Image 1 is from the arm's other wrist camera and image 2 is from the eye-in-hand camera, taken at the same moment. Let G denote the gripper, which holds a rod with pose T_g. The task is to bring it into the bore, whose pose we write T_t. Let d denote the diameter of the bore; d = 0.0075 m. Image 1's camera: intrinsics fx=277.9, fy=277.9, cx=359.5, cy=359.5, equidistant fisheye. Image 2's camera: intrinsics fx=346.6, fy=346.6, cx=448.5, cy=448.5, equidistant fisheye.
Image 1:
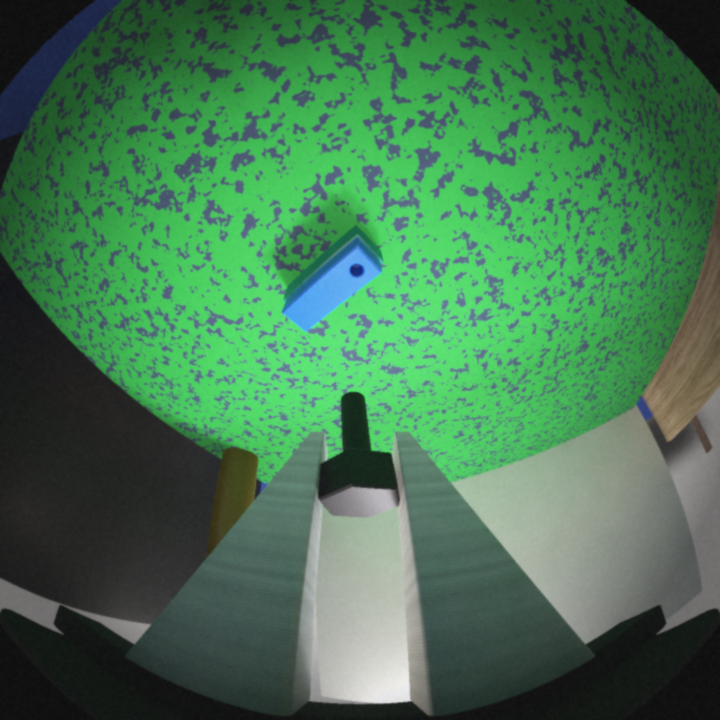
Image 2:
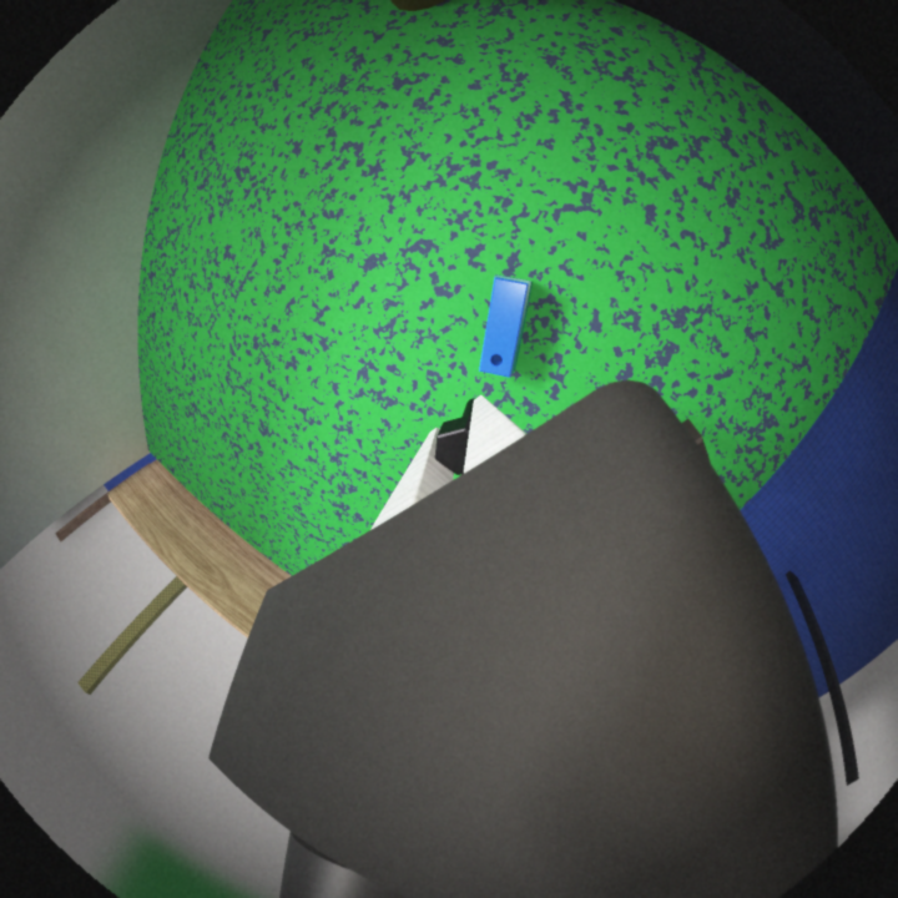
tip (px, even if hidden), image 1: [352, 398]
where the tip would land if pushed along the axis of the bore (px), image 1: [354, 275]
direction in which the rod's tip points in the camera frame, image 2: [0.21, -0.57, 0.79]
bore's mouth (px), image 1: [356, 270]
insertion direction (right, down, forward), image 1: [-0.01, -0.67, 0.74]

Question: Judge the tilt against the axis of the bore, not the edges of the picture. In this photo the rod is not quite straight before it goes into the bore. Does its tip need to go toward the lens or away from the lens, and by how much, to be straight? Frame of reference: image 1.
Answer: Toward the lens, 5.4°

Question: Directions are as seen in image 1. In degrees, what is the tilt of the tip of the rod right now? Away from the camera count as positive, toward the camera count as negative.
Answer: +5.4°
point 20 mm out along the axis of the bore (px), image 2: [493, 368]
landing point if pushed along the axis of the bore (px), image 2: [495, 356]
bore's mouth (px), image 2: [496, 360]
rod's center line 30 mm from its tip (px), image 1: [360, 491]

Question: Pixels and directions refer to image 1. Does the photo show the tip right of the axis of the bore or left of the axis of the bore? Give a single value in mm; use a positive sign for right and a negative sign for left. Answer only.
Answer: -1

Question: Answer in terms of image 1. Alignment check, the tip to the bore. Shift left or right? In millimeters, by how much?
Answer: right, 1 mm
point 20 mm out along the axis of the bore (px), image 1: [356, 287]

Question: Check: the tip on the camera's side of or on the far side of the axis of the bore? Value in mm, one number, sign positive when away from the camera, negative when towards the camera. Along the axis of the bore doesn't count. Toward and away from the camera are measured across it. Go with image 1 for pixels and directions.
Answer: 3

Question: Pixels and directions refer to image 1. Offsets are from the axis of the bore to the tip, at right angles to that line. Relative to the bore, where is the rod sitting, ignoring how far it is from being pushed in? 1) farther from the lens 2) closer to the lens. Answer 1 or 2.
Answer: 1
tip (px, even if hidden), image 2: [475, 405]

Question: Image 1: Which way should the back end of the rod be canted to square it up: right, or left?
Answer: It should be canted left.

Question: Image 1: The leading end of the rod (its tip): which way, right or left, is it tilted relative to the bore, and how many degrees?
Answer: Left, 3.7°
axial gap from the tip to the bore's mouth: 85 mm
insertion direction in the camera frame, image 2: [0.22, -0.48, 0.85]
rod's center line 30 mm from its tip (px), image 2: [462, 448]
